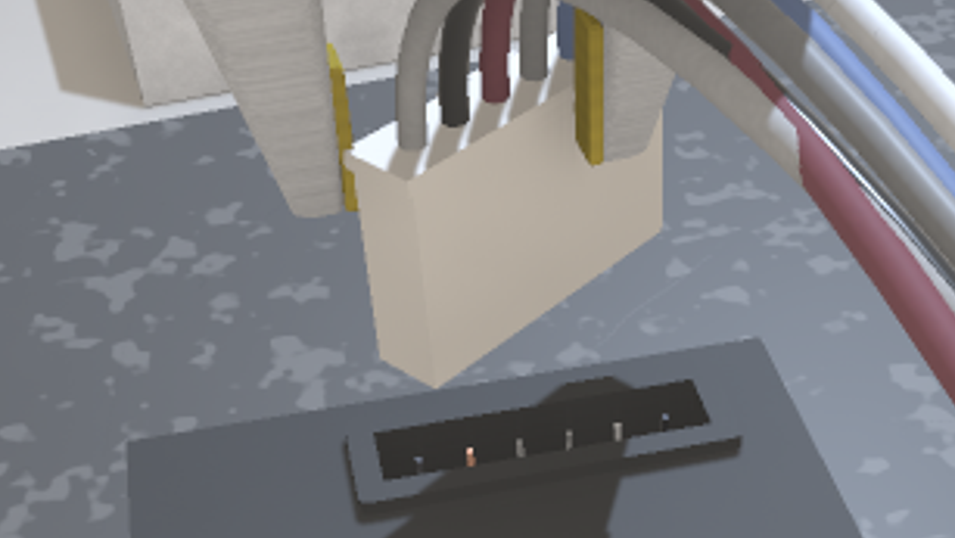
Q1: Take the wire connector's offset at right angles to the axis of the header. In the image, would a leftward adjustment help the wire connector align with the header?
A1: No
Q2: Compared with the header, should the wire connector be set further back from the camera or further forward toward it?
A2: Further forward
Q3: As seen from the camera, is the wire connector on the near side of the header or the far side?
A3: far
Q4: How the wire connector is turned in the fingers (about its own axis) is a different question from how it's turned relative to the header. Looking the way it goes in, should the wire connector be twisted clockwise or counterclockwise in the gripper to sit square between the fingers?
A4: It should be twisted clockwise in the gripper.
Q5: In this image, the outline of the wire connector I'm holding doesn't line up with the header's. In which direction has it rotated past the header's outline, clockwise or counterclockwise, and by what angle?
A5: Counterclockwise, 36°.
